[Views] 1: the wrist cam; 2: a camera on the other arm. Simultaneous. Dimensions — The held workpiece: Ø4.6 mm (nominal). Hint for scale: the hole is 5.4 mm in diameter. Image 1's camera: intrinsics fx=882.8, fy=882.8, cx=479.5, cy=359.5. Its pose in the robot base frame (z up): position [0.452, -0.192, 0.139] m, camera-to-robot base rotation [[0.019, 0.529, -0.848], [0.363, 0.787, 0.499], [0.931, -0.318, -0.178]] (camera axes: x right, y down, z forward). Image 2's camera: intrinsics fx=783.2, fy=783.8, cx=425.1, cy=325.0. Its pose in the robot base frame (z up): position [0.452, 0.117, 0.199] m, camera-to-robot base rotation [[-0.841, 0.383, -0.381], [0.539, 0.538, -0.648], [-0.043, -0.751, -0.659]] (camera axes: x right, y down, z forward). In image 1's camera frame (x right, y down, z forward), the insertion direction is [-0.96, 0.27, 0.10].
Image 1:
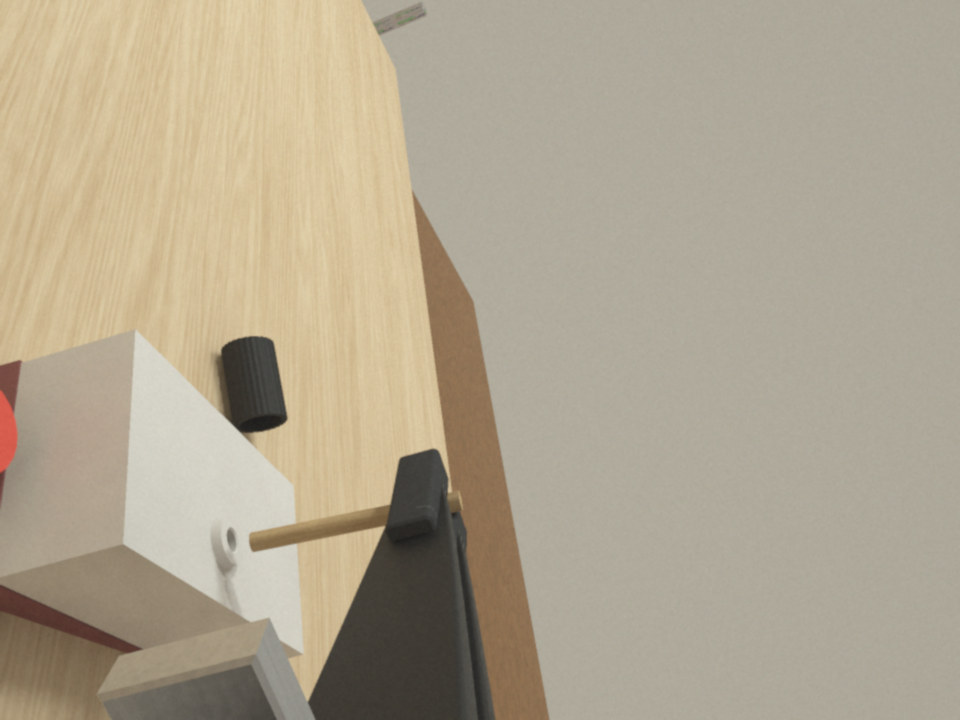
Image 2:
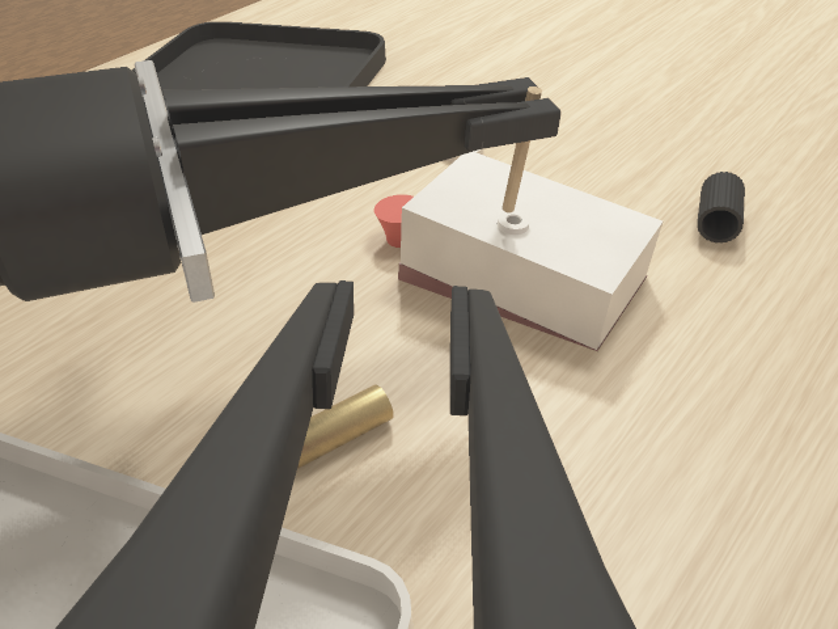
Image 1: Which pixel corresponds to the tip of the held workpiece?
[252, 542]

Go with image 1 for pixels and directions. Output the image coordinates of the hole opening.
[232, 540]

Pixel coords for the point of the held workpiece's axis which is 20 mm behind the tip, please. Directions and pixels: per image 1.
[336, 525]

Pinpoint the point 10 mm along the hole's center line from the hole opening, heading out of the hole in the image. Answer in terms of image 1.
[272, 529]

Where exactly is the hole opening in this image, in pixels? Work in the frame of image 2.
[513, 219]

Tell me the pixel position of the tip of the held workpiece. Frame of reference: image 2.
[508, 208]

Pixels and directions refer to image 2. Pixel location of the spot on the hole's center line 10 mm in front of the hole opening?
[517, 197]

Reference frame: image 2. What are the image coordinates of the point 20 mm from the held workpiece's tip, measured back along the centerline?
[518, 164]

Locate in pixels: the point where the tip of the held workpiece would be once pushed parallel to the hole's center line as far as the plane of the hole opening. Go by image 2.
[506, 221]

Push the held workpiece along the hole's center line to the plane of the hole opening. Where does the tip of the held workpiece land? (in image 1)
[229, 548]

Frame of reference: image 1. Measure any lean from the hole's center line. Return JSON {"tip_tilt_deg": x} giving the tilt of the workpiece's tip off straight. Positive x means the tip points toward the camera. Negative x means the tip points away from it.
{"tip_tilt_deg": 4}

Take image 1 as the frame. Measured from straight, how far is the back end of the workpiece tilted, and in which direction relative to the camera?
4°, away from the camera

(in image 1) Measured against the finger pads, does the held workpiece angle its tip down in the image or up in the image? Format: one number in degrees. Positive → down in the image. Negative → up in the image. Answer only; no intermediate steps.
-5

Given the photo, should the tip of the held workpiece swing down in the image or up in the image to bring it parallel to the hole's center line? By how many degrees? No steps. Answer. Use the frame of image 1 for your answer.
3° down

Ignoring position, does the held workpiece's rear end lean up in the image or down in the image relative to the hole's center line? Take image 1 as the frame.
down

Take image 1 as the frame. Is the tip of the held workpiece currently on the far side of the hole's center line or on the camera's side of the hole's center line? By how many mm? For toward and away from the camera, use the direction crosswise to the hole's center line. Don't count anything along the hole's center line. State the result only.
2.8 mm to the camera's side

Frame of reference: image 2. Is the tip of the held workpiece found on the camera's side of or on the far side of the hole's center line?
camera's side

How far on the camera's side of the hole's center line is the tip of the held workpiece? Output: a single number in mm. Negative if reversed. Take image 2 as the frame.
1.8

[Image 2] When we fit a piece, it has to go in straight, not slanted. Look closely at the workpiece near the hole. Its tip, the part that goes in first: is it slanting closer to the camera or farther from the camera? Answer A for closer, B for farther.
B

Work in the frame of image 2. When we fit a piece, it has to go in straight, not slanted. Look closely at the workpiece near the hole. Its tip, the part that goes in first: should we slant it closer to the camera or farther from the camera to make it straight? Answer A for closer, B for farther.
A
